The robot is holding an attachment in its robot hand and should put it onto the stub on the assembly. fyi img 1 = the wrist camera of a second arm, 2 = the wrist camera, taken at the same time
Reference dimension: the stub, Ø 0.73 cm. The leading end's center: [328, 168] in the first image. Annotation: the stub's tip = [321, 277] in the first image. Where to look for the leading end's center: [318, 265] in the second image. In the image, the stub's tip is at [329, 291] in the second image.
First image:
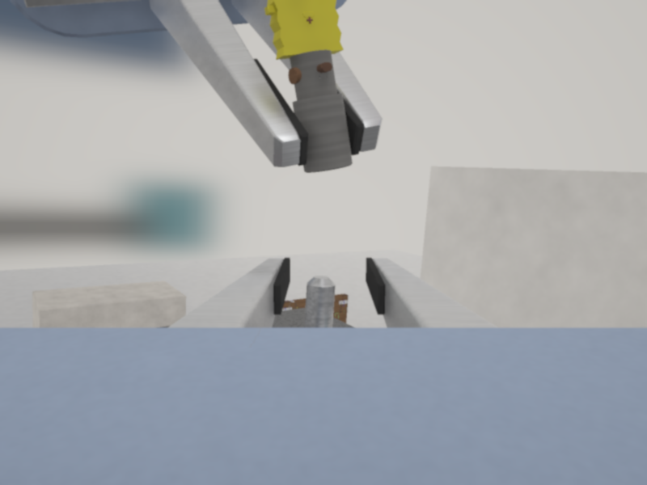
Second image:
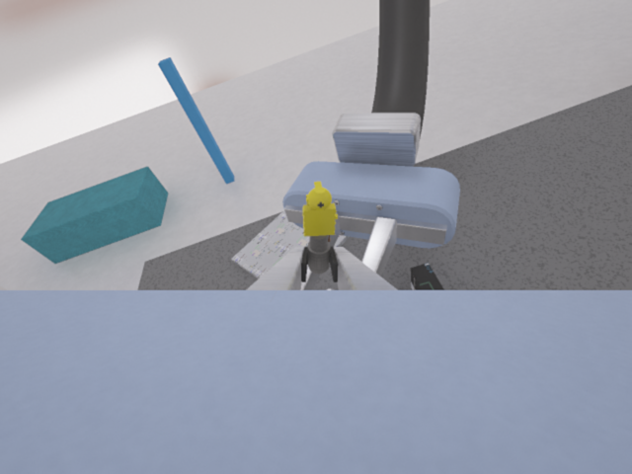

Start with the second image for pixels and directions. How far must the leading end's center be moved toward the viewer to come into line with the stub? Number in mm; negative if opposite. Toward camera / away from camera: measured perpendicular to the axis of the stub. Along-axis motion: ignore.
0.0

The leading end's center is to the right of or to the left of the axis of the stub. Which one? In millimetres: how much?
right, 0.1 mm

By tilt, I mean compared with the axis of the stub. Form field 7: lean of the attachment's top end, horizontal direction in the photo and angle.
Right, 14°

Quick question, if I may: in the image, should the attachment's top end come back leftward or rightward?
It should come back 14° leftward.
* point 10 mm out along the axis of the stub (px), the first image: [324, 238]
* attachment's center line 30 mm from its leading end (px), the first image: [307, 39]
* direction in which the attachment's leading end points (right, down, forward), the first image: [0.16, 0.96, 0.24]
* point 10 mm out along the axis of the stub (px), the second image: [325, 282]
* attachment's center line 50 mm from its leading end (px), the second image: [319, 195]
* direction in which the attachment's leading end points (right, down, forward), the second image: [0.00, 0.70, 0.71]
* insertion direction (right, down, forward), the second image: [0.25, 0.67, 0.70]
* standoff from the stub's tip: 27.4 mm
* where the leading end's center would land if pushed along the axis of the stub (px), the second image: [329, 291]
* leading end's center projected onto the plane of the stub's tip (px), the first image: [321, 277]

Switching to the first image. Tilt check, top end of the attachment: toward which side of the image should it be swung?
Right

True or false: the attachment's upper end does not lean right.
true
